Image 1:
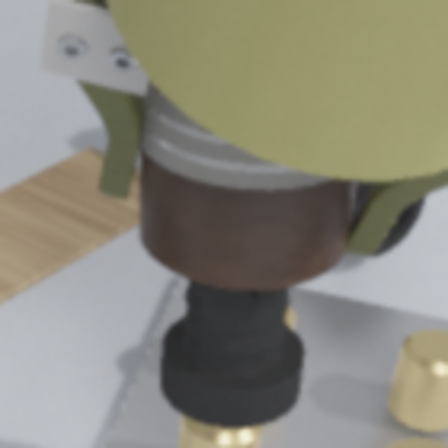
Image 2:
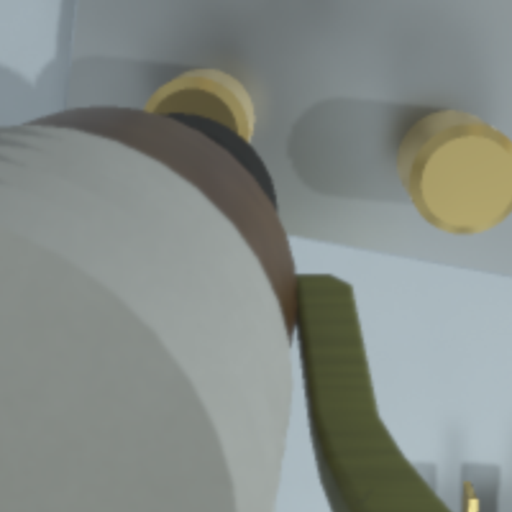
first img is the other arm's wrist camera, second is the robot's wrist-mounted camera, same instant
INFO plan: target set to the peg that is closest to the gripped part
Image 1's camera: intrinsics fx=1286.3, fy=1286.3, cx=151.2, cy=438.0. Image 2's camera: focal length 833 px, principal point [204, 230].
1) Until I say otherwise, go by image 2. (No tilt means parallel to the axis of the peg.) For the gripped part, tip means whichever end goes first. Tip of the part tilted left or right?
Right

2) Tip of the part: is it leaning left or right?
Right.

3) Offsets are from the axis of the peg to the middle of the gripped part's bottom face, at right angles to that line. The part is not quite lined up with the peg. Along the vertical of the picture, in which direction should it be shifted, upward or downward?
Upward

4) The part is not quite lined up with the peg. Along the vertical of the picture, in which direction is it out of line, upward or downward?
Downward
